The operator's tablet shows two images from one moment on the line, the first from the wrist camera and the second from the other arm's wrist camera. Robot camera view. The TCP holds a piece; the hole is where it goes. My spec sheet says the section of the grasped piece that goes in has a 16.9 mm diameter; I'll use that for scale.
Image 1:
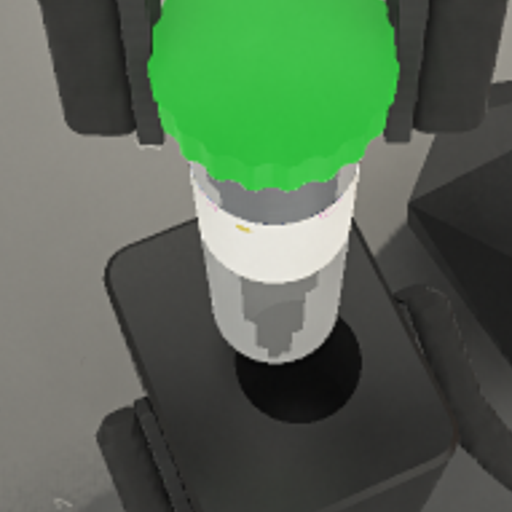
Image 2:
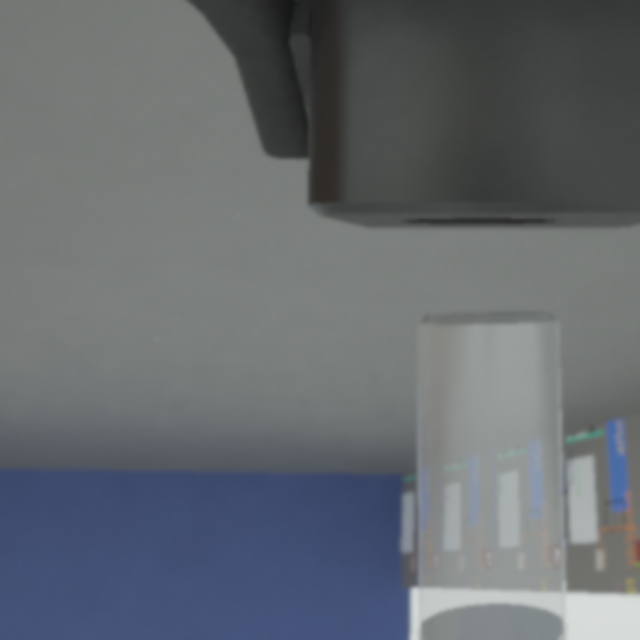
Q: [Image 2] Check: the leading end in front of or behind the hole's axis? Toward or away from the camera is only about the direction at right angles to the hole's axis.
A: behind

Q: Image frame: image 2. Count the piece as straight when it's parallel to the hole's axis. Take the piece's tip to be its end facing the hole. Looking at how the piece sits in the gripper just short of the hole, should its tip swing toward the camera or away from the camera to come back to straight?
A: Its tip should swing 2° toward the camera.

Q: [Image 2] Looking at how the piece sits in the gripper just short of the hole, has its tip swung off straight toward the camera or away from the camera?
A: Its tip has swung 2° away from the camera.

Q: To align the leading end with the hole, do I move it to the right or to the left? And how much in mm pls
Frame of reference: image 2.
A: left, 1 mm

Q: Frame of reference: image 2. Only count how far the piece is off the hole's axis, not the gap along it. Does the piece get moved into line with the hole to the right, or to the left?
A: left

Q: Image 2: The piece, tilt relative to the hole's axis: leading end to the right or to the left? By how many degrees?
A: left, 1°

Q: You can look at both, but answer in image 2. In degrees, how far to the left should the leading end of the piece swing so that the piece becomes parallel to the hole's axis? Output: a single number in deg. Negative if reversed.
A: -1
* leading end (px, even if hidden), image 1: (275, 303)
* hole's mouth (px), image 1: (298, 360)
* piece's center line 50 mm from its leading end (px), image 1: (274, 155)
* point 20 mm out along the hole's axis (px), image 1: (300, 315)
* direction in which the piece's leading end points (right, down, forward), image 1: [0.03, 0.42, 0.91]
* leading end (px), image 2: (488, 313)
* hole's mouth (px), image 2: (479, 221)
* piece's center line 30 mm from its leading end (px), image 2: (492, 577)
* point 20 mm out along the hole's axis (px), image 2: (479, 398)
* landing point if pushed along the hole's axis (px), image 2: (488, 223)
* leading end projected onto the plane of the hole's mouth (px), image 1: (275, 328)

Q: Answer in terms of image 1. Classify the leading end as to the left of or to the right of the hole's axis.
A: left
